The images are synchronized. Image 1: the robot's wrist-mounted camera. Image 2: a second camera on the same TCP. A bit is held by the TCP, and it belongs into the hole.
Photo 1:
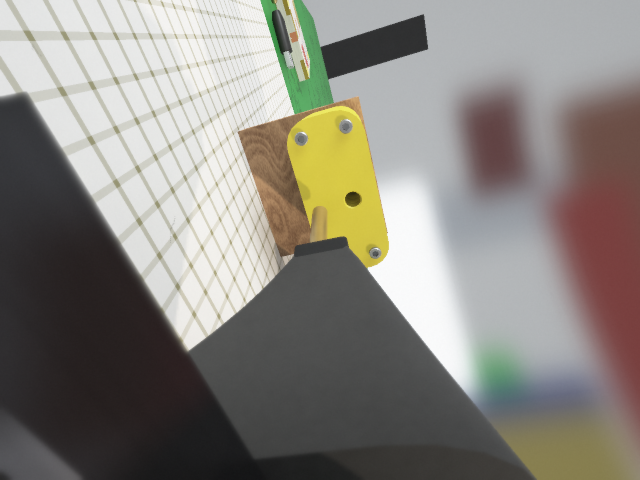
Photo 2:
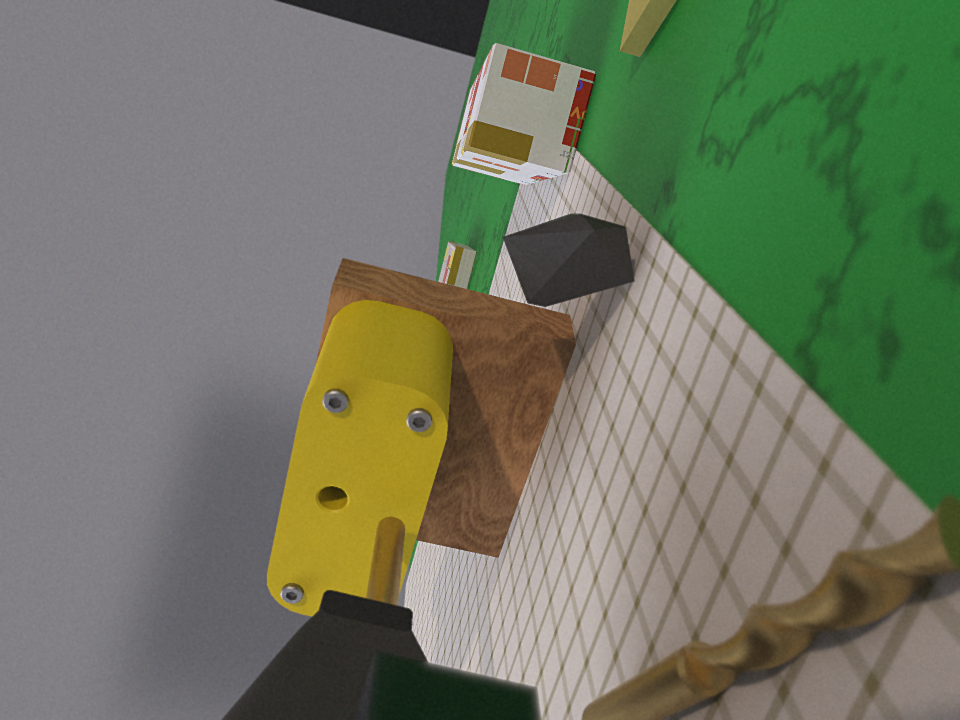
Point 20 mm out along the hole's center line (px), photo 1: (354, 219)
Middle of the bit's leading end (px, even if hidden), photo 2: (391, 527)
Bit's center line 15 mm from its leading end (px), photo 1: (318, 234)
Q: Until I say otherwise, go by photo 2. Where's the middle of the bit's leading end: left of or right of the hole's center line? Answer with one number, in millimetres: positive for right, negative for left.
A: 11
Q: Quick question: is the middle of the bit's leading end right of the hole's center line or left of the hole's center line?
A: Right
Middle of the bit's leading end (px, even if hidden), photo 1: (320, 212)
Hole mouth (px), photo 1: (352, 199)
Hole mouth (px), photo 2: (332, 499)
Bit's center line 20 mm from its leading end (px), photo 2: (382, 594)
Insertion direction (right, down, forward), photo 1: [0.07, -0.39, 0.92]
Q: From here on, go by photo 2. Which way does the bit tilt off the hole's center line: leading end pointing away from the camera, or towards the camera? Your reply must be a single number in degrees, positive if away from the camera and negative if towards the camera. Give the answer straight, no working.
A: 8
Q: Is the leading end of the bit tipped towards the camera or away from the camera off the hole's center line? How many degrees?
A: Away, 8 degrees
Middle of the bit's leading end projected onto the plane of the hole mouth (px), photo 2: (393, 511)
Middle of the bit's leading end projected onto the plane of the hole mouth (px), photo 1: (320, 207)
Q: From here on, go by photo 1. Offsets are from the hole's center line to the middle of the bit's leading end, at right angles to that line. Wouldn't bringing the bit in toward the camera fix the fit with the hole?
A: Yes
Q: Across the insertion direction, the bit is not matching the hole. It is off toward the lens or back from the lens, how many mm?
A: Back from the lens, 4 mm.
